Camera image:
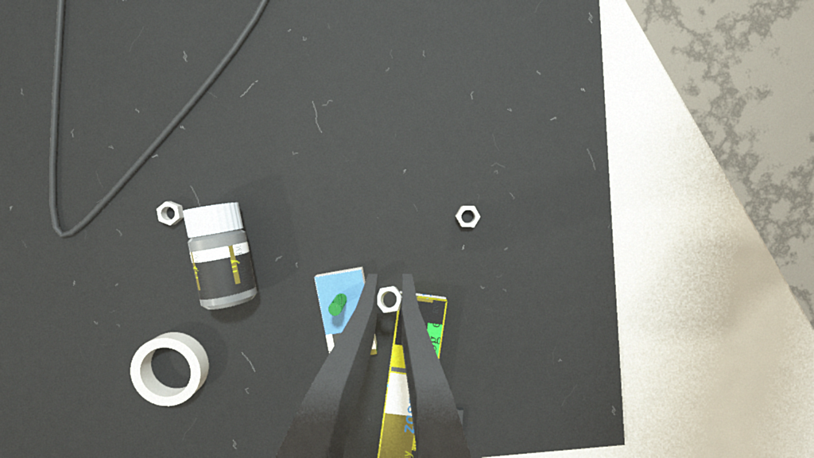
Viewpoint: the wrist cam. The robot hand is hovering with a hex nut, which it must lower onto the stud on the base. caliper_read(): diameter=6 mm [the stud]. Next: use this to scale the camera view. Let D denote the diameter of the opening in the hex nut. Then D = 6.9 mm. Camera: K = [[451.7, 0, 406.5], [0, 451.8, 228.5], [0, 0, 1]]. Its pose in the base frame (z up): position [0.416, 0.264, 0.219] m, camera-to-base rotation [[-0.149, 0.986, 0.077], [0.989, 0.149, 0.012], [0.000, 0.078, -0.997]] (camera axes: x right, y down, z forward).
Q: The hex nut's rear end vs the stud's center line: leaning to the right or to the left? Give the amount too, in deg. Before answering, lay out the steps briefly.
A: Leading end at [391, 299]
10 mm back along its center line: [386, 298]
If it were straight, that would be at [390, 305]
The difference has a component of 4.0 px to the left
At about 2.54 px/mm, that's 4.0 / 2.54 = 1.6 mm
Its rear end leans asin(1.6 / 10) = 9° that way, so its leading end points to the right
Answer: 9 degrees left

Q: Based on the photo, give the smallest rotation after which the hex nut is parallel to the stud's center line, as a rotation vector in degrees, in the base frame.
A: [-11, 14, 0]

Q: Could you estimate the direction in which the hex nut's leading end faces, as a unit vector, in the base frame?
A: [0.24, 0.20, -0.95]

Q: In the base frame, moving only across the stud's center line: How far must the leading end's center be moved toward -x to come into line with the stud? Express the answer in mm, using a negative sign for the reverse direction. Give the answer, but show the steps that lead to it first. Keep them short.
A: Move to the right ≈ -24.8 mm, along [-0.15, 0.99, 0.00]
Move toward the bottom of the picture ≈ 6.1 mm, along [0.99, 0.15, 0.00]
x: -24.8 × -0.15 + 6.1 × 0.99 = 9.8 mm
Answer: -9.8

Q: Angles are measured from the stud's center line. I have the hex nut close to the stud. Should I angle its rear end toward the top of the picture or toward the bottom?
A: Bottom

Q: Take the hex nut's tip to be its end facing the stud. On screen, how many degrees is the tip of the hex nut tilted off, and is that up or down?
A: 16°, down

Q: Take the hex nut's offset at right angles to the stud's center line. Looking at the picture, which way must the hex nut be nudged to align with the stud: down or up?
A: Down

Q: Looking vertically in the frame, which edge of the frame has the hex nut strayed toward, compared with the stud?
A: The top edge

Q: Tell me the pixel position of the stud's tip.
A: [334, 309]

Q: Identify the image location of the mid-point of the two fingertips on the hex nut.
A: [390, 289]

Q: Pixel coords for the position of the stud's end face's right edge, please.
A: [341, 309]

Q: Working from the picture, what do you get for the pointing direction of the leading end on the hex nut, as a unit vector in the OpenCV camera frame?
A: [0.16, 0.20, 0.97]

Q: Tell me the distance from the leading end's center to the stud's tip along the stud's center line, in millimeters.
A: 7.9

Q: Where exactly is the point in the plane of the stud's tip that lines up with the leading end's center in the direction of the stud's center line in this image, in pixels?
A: [391, 295]

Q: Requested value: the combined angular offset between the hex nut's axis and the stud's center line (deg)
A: 18
